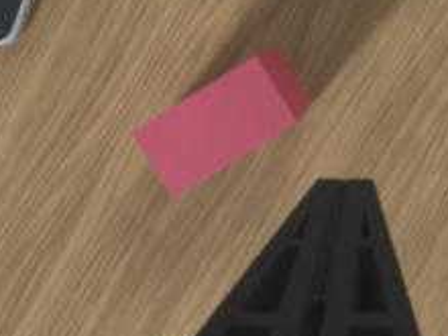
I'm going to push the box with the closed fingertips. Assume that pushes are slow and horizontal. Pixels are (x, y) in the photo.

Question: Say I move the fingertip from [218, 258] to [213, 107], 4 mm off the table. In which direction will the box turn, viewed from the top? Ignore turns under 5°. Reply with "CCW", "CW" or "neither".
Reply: CW

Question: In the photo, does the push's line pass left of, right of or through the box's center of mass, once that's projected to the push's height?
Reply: Left of it

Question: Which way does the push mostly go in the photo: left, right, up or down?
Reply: up
